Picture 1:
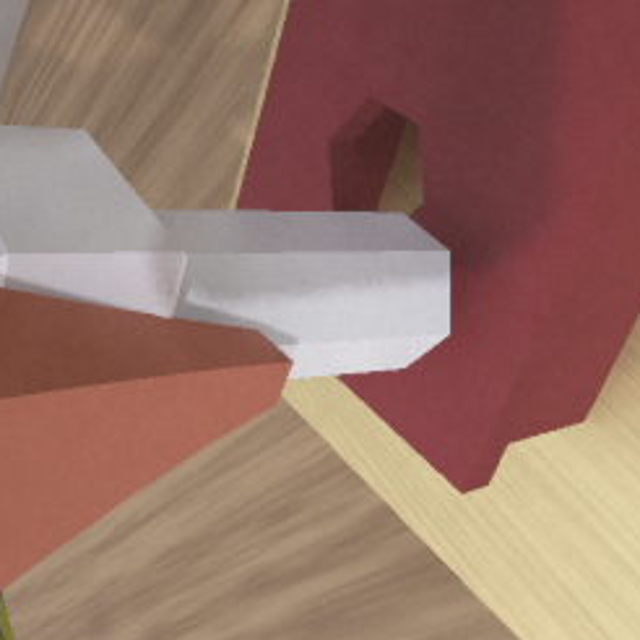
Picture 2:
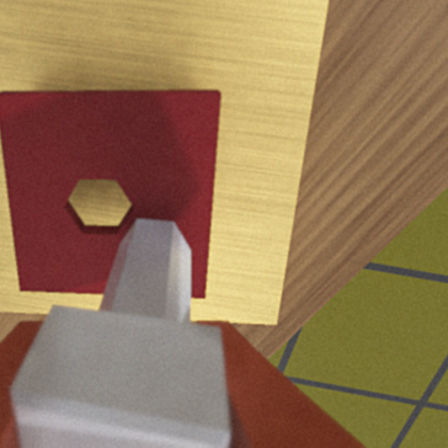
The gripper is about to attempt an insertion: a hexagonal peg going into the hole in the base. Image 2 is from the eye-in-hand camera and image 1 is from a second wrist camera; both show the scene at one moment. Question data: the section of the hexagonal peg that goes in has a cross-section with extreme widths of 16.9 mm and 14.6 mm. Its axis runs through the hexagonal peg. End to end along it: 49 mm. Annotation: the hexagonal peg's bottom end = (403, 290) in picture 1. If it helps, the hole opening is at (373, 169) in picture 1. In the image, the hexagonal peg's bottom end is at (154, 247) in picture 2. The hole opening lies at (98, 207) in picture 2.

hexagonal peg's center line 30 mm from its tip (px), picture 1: (151, 300)
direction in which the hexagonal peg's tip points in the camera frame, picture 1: [0.88, -0.02, 0.48]
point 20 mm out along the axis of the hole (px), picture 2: (86, 256)
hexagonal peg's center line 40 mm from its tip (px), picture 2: (126, 412)
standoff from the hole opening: 4.5 mm
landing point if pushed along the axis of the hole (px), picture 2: (154, 236)
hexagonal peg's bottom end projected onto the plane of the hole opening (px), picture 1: (431, 286)

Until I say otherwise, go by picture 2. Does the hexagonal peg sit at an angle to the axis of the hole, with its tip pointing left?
no

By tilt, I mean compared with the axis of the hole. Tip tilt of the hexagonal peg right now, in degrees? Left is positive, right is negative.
-7°

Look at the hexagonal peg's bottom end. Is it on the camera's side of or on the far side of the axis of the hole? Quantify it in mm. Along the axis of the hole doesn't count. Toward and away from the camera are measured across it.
far side, 6.6 mm

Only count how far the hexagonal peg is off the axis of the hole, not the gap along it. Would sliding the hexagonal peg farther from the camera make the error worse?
Yes

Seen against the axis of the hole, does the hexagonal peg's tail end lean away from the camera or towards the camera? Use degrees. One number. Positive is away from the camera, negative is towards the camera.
1

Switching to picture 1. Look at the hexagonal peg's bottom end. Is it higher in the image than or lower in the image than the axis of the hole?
lower

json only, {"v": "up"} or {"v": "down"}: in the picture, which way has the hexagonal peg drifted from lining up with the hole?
{"v": "down"}
